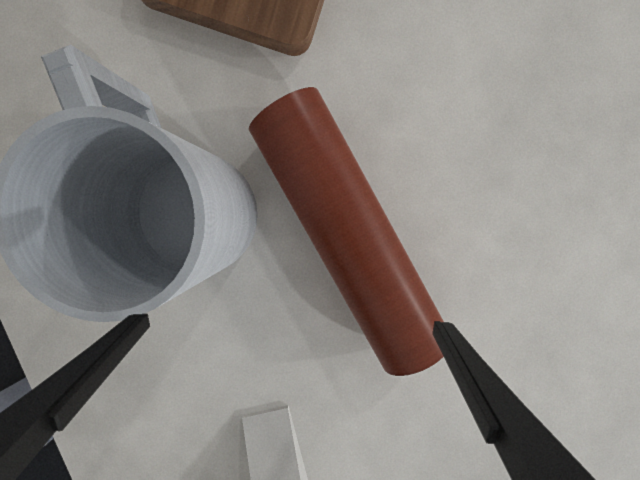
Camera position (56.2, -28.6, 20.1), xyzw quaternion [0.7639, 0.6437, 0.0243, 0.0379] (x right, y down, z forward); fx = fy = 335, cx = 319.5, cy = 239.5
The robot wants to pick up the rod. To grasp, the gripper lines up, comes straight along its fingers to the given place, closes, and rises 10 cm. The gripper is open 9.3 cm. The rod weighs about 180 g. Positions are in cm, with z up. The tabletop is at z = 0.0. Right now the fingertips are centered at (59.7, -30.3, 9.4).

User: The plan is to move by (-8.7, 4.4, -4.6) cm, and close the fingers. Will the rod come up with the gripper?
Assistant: No.

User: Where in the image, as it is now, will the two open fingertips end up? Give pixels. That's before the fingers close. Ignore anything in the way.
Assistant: (259, 80) and (470, 84)

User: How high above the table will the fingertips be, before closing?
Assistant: 4.8 cm

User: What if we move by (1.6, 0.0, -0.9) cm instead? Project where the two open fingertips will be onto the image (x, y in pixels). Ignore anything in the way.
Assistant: (172, 352) and (430, 359)

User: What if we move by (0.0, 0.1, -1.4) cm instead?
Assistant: (171, 307) and (422, 313)
